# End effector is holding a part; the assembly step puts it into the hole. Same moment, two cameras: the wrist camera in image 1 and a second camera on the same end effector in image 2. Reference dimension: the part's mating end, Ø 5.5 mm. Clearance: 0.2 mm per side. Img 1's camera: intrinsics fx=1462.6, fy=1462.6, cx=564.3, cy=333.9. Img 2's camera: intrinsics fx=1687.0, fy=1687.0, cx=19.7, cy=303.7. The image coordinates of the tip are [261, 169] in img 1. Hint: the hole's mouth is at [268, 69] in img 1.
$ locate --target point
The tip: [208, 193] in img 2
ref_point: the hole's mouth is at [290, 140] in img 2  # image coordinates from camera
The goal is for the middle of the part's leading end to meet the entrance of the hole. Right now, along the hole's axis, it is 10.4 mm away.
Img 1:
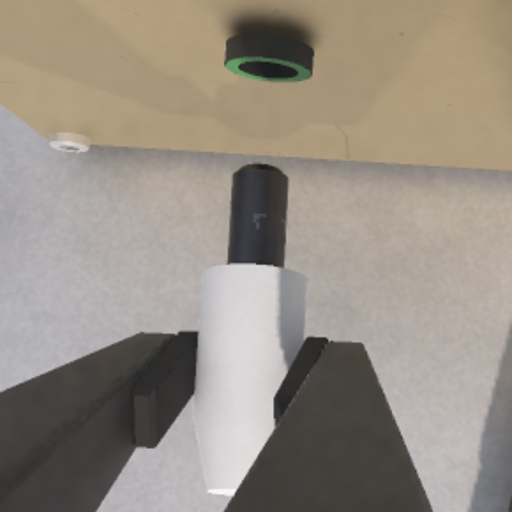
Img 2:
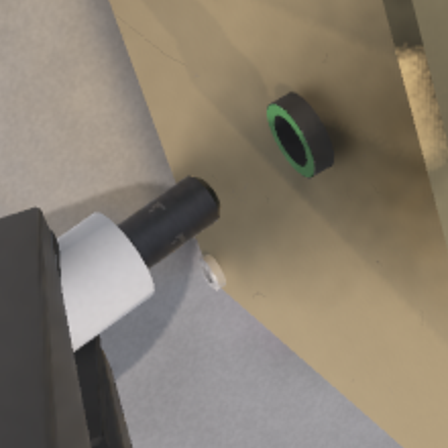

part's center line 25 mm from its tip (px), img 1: [247, 418]
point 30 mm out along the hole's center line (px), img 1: [244, 366]
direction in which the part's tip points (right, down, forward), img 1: [0.01, -0.98, 0.21]
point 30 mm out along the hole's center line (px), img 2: [39, 284]
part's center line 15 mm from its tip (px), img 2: [91, 276]
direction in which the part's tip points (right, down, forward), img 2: [0.80, -0.56, 0.20]
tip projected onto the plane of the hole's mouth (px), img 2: [294, 144]
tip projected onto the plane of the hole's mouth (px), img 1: [269, 67]
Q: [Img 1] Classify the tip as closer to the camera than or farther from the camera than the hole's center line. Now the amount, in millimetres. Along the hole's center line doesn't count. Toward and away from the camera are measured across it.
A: closer, 0.7 mm
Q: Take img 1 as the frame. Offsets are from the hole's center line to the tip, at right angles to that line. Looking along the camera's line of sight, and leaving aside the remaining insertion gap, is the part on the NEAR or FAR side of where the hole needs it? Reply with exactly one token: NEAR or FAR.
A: NEAR
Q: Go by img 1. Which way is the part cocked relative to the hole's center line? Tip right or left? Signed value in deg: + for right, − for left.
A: -1
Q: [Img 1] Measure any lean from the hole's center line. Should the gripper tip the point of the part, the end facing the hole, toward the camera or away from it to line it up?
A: Toward the camera
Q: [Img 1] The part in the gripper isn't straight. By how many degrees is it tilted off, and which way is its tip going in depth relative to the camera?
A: 6°, tip away from the camera
